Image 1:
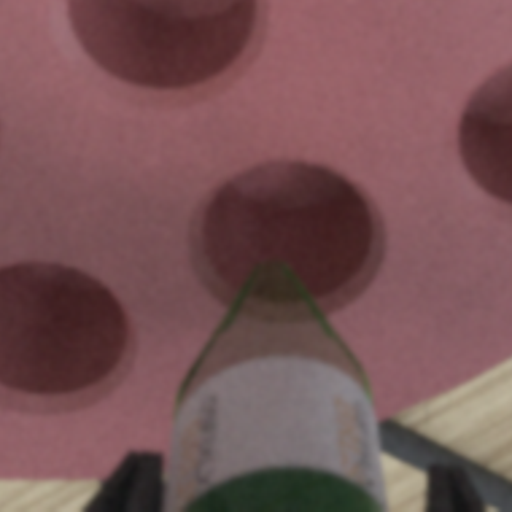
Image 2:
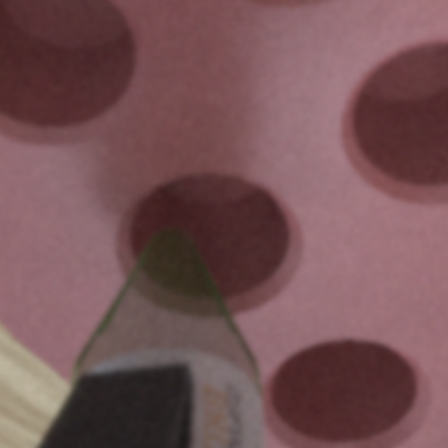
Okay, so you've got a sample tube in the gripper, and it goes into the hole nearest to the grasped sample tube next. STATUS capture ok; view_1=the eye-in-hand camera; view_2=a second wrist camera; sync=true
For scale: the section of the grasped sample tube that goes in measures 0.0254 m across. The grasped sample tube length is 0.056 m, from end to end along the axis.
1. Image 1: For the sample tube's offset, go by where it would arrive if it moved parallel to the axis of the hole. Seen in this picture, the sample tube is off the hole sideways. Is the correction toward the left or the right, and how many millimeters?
Toward the right, 2 mm
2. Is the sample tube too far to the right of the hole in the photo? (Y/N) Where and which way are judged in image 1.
N
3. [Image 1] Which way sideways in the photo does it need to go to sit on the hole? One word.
right
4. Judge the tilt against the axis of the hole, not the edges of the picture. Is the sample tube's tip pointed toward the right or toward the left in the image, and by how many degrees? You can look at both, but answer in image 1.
Toward the left, 4°
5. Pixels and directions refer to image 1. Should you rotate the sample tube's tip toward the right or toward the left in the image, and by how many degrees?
Toward the right, 4°
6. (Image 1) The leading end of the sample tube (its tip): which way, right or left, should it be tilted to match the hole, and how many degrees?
Right, 4°
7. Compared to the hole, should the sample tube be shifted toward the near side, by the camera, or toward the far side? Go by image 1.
Toward the near side, 6 mm.
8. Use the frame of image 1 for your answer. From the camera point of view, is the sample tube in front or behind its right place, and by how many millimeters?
Behind, 6 mm
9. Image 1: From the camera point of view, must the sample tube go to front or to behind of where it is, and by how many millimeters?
To front, 6 mm
